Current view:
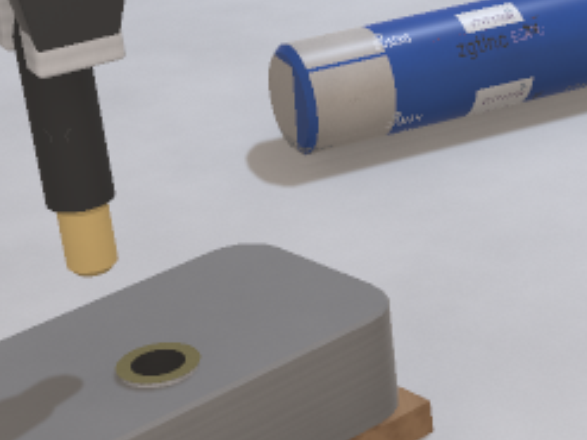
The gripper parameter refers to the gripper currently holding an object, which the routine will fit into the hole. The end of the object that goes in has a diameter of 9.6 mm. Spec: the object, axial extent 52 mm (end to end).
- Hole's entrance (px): [158, 362]
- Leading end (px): [93, 269]
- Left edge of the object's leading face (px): [75, 272]
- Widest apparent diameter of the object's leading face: 36 px
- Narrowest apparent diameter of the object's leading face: 14 px
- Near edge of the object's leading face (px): [94, 276]
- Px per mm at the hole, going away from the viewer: 2.5
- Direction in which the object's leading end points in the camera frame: [0.12, 0.89, 0.44]
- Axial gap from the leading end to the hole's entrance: 16.7 mm
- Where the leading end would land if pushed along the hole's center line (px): [108, 348]
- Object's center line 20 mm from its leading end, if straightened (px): [74, 168]
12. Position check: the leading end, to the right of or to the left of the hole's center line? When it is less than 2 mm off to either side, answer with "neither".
Left
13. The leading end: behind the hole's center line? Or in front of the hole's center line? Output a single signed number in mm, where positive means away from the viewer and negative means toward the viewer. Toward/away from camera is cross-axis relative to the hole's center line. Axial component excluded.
9.3
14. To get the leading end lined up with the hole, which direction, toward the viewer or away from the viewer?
Toward
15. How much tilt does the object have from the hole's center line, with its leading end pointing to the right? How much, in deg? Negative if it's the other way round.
0.0
